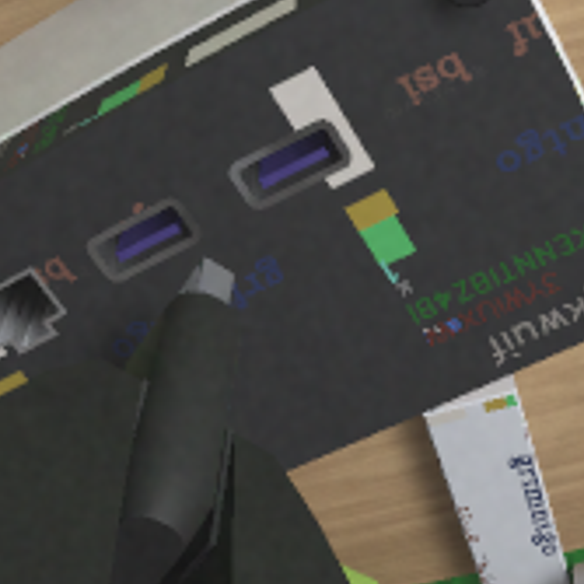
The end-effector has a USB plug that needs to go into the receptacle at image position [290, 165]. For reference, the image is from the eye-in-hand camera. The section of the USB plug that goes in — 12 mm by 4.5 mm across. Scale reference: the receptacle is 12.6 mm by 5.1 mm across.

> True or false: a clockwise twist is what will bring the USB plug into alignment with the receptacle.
True
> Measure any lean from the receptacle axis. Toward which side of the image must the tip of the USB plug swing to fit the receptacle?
Left
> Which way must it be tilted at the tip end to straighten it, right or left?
left
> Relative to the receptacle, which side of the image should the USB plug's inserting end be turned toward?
Left
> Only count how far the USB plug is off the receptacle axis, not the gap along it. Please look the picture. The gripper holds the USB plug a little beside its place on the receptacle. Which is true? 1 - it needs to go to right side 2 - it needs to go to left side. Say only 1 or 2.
1
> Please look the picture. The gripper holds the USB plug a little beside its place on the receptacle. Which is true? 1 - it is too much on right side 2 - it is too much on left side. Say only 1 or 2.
2
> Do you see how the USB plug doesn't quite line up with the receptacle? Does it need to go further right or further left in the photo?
It needs to go further right.
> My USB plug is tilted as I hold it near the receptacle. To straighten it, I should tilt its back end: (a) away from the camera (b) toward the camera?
a
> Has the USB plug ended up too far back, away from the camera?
Yes
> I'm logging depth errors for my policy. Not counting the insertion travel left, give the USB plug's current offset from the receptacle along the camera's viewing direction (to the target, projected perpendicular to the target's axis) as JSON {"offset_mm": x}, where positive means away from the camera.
{"offset_mm": 15}
